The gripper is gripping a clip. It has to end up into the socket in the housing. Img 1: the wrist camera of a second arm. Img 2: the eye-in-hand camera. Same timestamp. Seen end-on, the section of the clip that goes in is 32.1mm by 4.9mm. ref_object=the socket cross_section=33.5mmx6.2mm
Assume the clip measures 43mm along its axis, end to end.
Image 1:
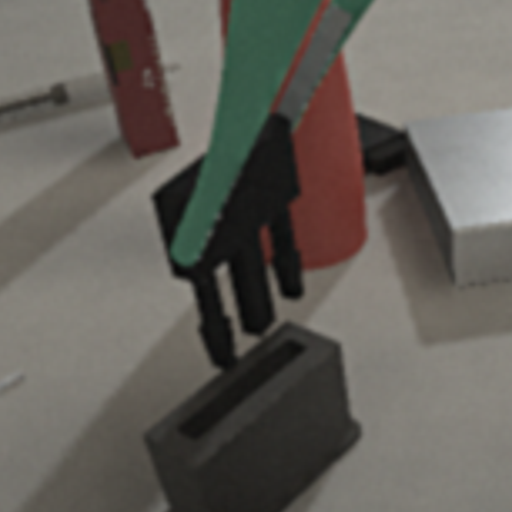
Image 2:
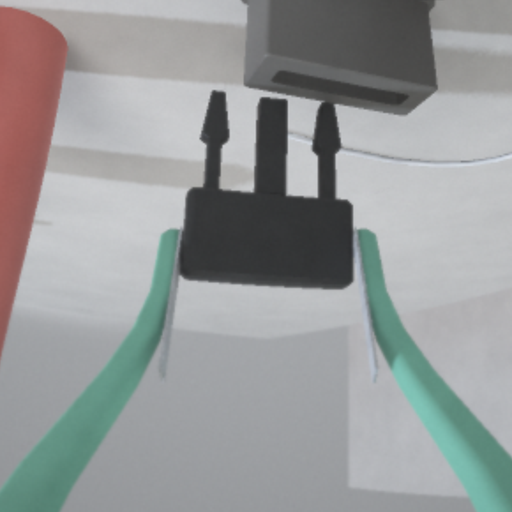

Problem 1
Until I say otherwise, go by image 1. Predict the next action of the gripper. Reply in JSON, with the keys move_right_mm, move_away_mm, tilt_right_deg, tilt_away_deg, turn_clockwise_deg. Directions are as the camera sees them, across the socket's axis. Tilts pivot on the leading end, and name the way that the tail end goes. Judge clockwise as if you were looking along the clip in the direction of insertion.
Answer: {"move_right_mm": -5.8, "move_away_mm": -15.3, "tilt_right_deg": 0, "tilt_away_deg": 0, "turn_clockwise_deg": 9}

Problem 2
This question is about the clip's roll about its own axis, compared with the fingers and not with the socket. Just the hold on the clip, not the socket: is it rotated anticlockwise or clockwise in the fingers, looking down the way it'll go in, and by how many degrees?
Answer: Clockwise, 11°

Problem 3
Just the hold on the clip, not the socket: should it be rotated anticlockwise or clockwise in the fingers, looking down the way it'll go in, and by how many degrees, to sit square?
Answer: Anticlockwise, 11°
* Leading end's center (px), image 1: (259, 328)
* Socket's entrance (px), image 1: (244, 386)
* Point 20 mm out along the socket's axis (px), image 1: (225, 307)
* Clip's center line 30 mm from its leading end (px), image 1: (234, 207)
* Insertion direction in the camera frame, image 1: [0.11, 0.71, 0.69]
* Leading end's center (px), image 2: (272, 101)
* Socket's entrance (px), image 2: (342, 89)
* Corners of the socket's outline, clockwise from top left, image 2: (279, 69), (411, 95), (398, 106), (269, 81)
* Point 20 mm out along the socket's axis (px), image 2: (344, 170)
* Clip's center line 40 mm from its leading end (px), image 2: (267, 271)
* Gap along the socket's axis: 2.0 mm
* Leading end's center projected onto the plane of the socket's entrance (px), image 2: (272, 93)
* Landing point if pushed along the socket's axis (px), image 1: (261, 336)
